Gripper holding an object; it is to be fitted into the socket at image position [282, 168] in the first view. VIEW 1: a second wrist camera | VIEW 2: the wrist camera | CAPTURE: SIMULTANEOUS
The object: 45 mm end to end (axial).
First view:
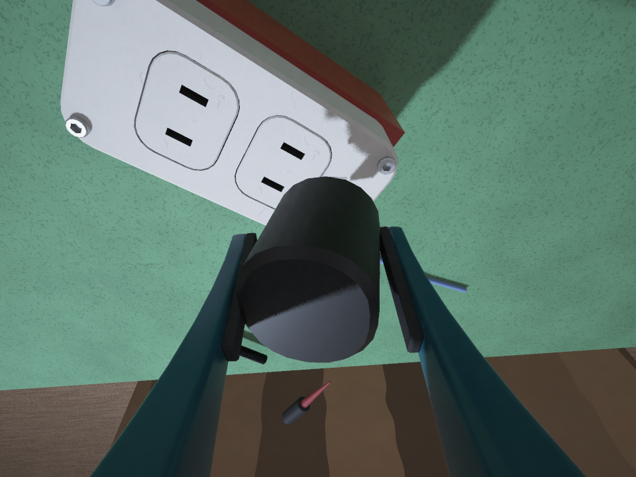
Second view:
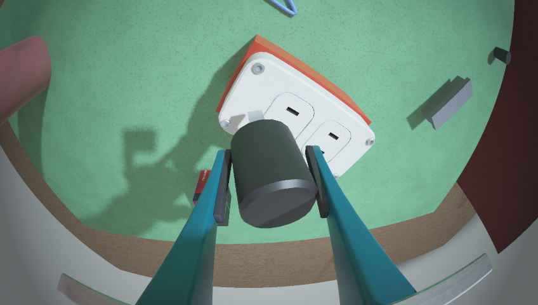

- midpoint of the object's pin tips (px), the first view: [335, 199]
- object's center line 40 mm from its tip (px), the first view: [310, 295]
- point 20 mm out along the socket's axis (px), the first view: [278, 205]
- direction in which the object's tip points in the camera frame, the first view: [0.16, -0.54, 0.83]
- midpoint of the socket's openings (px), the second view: [285, 120]
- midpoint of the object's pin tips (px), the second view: [255, 123]
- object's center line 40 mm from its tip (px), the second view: [276, 197]
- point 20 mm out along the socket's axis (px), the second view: [290, 143]
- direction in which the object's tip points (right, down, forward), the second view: [-0.22, -0.69, 0.69]
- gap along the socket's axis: 10 mm
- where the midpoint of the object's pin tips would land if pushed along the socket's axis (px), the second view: [255, 112]
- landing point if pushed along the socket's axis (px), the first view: [332, 181]
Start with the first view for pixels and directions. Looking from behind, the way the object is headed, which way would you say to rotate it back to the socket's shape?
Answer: Clockwise.
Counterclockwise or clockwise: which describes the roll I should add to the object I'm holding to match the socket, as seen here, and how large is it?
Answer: Clockwise, 34°.
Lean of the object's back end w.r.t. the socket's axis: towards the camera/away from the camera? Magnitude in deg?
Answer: towards, 6°
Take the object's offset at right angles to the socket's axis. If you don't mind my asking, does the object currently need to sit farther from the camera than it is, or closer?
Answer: closer
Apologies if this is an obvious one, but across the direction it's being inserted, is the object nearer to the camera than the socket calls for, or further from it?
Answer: further
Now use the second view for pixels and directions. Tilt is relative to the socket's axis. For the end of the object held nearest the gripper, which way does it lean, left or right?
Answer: right
